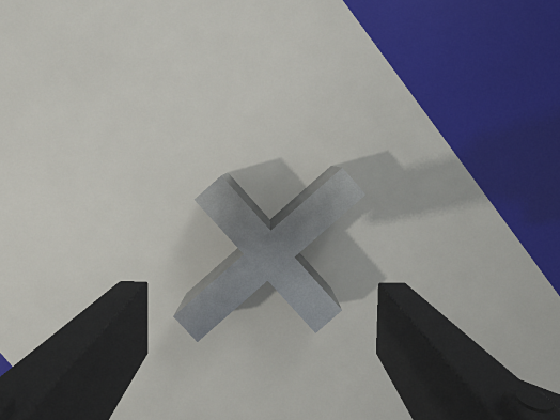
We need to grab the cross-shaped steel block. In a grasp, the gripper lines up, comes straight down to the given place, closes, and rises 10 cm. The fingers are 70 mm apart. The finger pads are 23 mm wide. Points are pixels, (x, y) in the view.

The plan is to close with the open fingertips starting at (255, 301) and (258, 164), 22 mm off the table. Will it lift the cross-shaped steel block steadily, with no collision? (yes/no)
no
